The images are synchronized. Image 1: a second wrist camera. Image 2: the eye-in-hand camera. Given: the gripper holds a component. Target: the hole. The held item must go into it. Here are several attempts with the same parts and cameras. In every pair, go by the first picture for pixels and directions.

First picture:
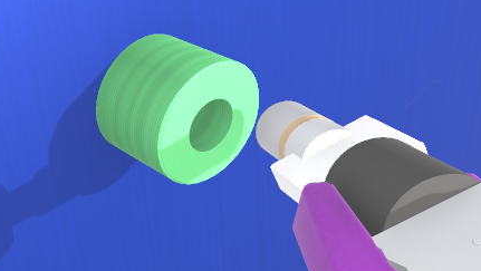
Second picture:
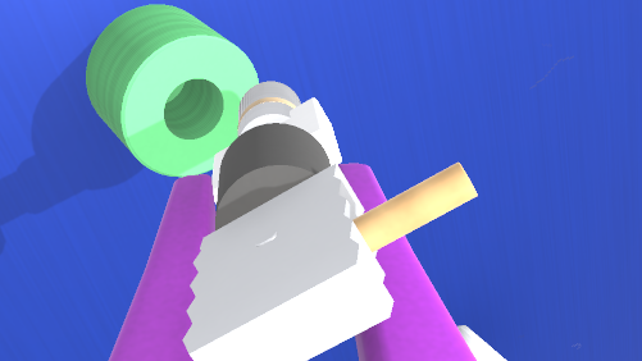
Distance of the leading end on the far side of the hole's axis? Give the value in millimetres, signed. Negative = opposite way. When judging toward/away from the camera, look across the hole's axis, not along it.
7.5

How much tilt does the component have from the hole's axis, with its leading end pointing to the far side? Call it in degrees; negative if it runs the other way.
27

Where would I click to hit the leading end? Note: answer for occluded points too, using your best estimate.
(282, 127)

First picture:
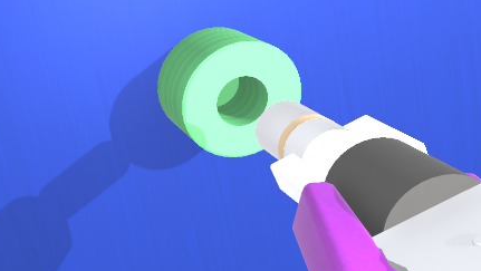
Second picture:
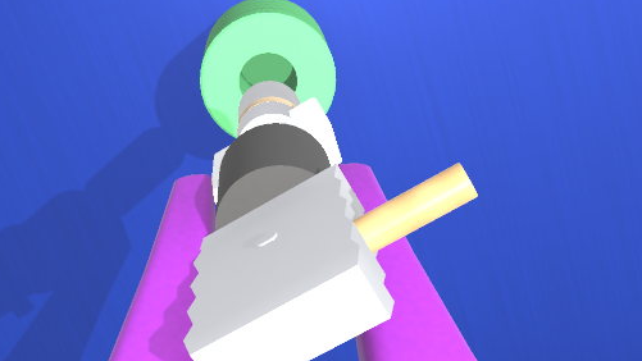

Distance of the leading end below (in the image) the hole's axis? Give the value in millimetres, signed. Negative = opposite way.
0.0

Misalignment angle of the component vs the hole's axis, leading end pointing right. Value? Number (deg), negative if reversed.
0

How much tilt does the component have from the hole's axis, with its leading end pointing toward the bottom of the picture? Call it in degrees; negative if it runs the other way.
0

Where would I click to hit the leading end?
(282, 126)
